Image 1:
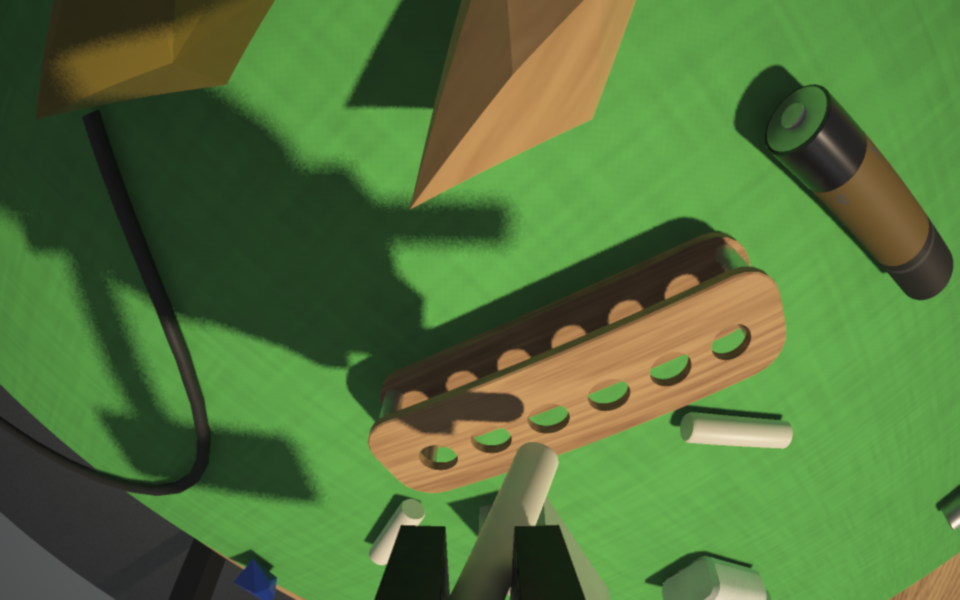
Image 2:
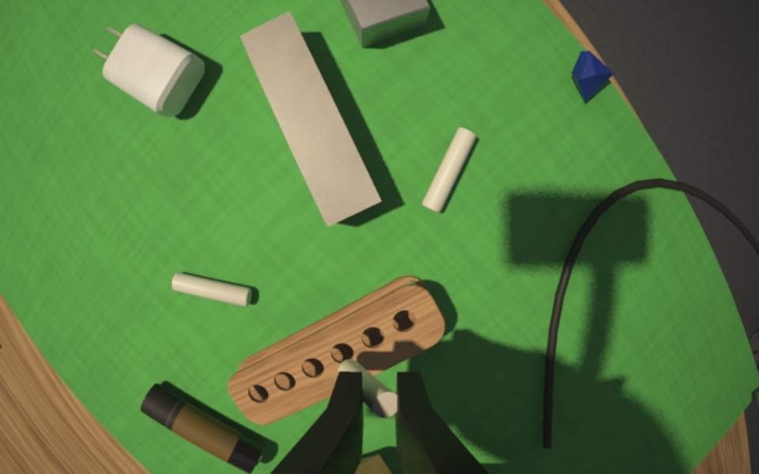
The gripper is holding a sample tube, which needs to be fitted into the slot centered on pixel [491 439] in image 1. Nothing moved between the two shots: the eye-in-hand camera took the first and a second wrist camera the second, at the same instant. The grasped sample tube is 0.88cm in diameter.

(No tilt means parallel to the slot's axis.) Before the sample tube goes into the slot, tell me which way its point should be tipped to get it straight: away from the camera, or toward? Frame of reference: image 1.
Away
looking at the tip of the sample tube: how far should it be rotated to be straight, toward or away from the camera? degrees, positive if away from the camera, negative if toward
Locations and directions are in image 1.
+5°
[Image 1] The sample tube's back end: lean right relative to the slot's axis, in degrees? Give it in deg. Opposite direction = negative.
-21
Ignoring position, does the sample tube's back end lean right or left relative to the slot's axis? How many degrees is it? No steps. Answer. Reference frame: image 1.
Left, 21°
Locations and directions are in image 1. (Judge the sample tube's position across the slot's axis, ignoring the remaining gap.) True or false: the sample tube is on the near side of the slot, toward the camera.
True
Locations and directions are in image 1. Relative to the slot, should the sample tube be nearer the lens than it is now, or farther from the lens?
Farther
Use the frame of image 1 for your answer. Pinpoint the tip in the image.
(538, 454)
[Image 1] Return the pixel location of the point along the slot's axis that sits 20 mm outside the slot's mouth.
(490, 510)
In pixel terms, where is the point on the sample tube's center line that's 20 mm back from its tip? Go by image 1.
(504, 537)
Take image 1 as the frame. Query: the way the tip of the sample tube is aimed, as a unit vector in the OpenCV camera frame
[0.38, -0.57, 0.73]
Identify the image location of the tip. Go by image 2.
(348, 369)
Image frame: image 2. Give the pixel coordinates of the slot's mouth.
(373, 337)
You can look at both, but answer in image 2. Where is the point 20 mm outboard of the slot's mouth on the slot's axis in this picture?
(373, 357)
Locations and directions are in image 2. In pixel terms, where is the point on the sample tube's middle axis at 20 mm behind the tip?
(366, 386)
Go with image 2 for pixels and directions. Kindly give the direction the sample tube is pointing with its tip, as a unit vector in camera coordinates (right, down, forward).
[-0.38, 0.01, 0.93]
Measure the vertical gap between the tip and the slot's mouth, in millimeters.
11.9 mm
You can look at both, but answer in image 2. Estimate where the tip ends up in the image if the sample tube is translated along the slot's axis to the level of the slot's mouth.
(349, 357)
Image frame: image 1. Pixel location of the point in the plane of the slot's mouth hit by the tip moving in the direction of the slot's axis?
(535, 414)
